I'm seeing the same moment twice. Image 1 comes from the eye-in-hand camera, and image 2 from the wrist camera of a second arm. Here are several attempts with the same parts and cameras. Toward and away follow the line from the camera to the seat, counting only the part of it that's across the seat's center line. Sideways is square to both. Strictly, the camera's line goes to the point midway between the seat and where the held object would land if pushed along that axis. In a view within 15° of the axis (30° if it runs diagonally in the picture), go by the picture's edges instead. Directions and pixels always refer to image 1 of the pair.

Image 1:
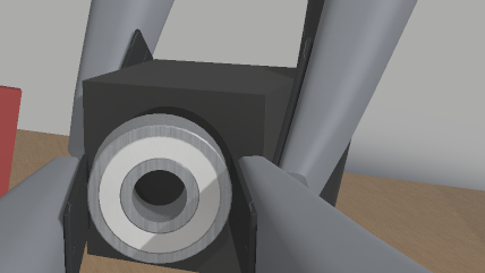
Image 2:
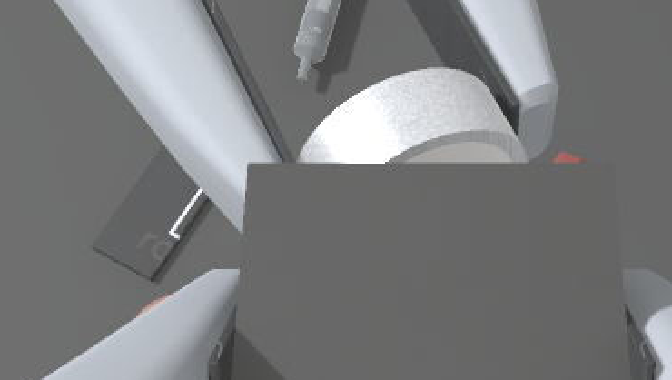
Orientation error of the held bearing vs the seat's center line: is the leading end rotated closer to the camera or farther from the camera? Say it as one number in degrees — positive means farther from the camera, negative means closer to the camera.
20.1
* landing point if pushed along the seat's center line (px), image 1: (170, 173)

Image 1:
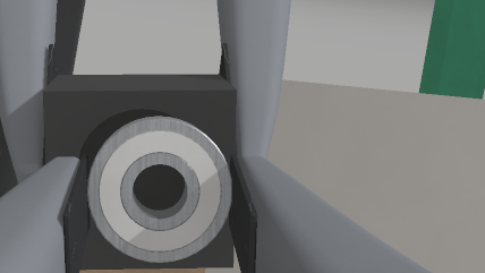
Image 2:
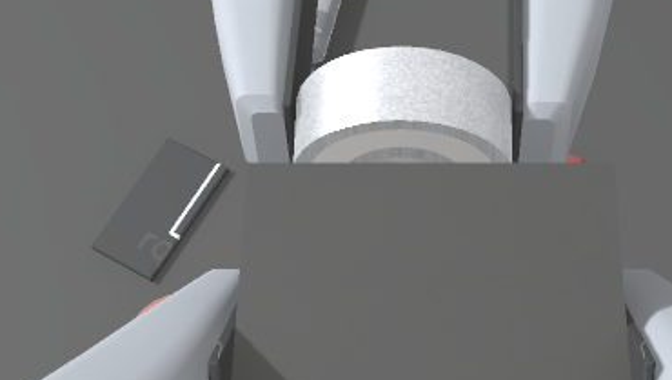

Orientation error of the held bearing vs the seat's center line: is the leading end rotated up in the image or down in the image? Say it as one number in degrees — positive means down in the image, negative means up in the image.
5.2
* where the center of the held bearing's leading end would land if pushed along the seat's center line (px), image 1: (157, 174)

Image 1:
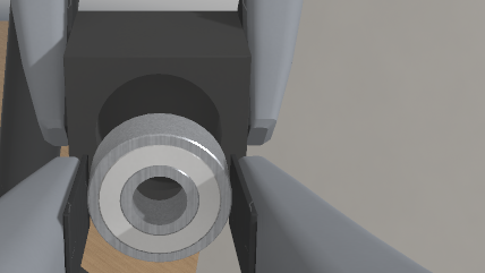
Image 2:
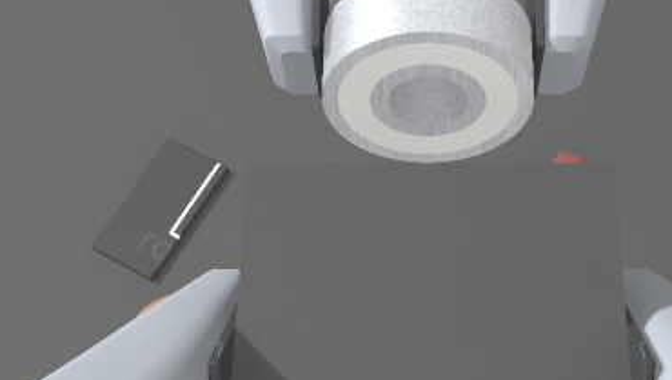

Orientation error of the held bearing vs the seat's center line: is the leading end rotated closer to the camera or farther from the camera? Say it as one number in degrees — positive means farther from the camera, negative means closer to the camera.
0.0
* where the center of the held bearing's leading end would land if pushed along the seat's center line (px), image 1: (159, 134)

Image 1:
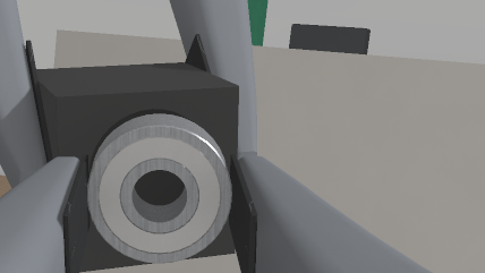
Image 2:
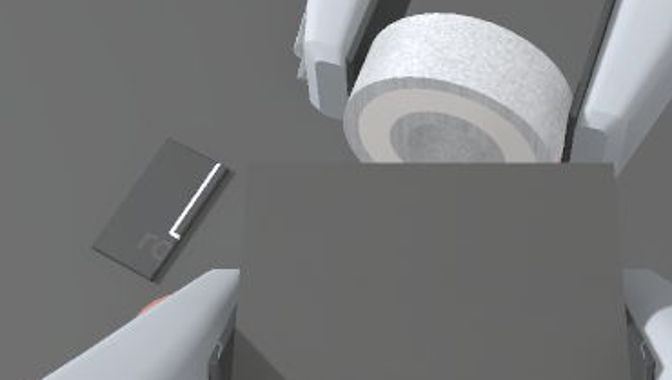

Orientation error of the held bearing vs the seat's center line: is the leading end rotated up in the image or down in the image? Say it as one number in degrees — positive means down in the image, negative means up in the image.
-0.2
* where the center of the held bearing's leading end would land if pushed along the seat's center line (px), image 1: (141, 165)

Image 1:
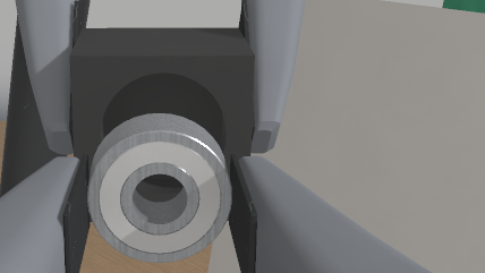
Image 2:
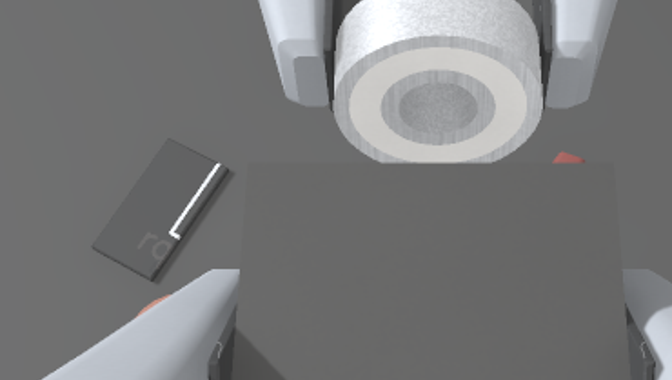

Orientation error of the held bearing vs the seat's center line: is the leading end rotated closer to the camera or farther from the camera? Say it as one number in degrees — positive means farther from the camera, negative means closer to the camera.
-3.3
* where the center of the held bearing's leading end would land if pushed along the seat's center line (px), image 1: (157, 145)

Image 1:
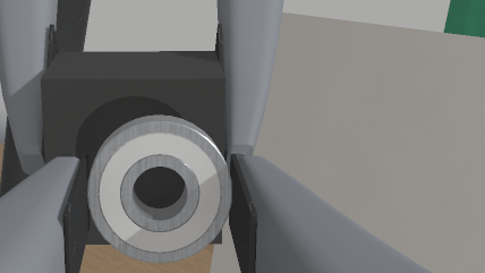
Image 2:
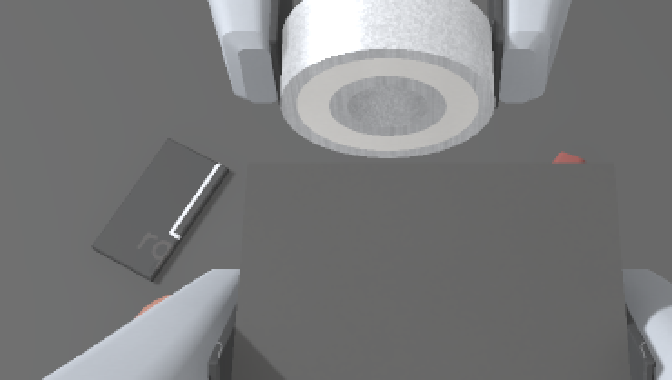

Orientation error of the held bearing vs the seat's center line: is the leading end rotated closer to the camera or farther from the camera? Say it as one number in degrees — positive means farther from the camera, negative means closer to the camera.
6.9
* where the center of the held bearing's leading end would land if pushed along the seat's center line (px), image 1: (158, 154)
